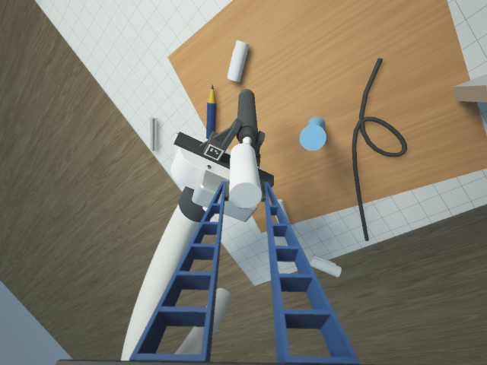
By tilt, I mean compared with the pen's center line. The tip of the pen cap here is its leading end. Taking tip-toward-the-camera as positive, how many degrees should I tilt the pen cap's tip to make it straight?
4 degrees
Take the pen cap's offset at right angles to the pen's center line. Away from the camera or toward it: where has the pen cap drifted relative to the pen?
Away from it
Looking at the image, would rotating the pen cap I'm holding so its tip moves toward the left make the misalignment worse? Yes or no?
Yes
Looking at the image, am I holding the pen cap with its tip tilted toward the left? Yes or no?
Yes
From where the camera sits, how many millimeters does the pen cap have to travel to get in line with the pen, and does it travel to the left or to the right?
3.7 mm, to the right
